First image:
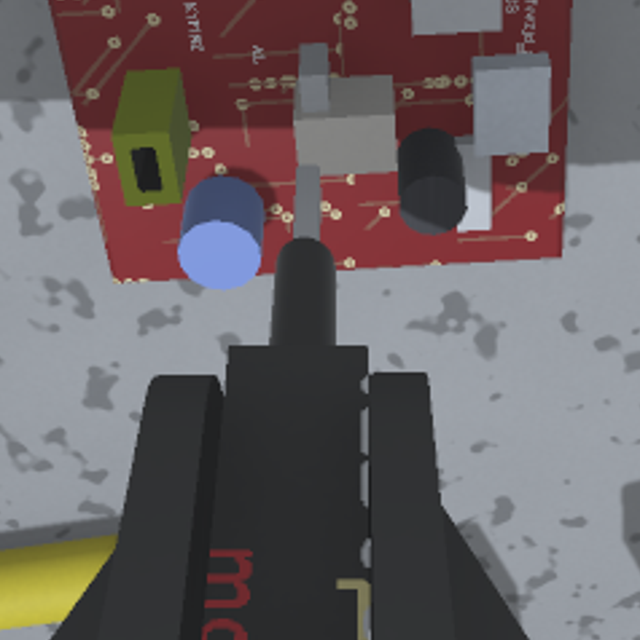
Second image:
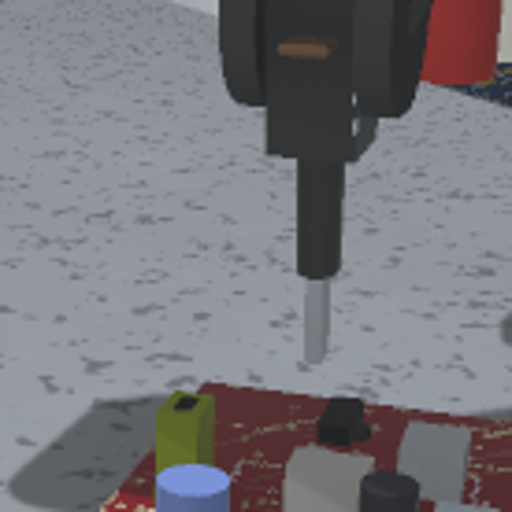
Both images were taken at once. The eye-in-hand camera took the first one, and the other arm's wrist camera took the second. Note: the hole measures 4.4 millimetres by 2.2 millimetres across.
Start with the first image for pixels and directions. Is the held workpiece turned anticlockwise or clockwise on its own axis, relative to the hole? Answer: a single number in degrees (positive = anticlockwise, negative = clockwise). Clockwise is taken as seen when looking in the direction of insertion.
-3

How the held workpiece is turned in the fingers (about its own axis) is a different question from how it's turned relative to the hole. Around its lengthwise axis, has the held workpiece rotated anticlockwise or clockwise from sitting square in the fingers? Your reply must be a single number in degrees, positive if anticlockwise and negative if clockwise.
0

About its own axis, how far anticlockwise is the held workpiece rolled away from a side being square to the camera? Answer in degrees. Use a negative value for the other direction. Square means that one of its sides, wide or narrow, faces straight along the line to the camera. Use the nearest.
4

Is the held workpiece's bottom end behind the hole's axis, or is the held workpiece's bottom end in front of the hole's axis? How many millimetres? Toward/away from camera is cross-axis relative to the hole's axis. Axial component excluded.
5.2 mm in front

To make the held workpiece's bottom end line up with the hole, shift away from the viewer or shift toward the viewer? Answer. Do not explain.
away

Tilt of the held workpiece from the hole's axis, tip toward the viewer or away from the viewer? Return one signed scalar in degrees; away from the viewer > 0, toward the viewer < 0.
-5

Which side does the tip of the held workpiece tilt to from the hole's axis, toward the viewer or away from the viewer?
toward

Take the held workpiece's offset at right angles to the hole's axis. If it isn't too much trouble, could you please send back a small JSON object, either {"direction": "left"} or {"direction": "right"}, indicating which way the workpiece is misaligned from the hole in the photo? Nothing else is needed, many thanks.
{"direction": "right"}

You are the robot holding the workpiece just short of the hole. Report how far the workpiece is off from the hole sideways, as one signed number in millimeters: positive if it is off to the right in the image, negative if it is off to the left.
+13.7 mm

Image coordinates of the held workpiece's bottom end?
(309, 184)

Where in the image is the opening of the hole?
(146, 170)

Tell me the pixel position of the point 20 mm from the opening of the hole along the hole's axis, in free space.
(119, 305)

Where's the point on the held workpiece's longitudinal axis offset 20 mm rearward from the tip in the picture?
(302, 350)

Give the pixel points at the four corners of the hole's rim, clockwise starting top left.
(129, 148), (155, 147), (163, 191), (138, 192)

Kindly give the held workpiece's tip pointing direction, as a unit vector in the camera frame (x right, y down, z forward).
[-0.01, -0.75, 0.66]

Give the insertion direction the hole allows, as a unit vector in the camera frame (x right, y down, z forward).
[-0.02, -0.68, 0.73]

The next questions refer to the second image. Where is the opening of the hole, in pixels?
(186, 403)

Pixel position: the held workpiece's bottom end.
(316, 357)

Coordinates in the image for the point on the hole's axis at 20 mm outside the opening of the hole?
(190, 238)

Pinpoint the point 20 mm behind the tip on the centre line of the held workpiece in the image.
(320, 189)

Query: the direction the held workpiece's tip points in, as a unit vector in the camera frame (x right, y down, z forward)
[0.01, 0.91, 0.41]

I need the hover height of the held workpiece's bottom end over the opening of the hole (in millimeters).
7.1

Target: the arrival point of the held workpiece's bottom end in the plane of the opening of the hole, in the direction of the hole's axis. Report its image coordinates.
(312, 414)

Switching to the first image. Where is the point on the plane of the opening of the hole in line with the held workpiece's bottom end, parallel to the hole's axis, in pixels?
(310, 141)
